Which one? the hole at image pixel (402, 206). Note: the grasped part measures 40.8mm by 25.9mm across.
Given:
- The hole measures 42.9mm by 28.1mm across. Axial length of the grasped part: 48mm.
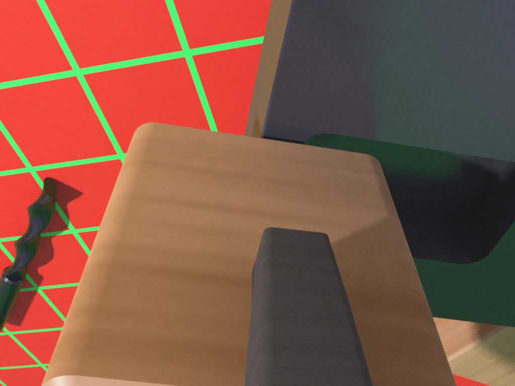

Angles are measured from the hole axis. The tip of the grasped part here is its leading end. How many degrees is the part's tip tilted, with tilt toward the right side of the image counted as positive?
-3°

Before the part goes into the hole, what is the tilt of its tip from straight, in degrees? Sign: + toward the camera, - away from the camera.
-10°

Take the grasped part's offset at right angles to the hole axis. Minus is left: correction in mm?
27 mm

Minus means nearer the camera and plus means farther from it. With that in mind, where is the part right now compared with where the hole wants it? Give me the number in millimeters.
-8 mm
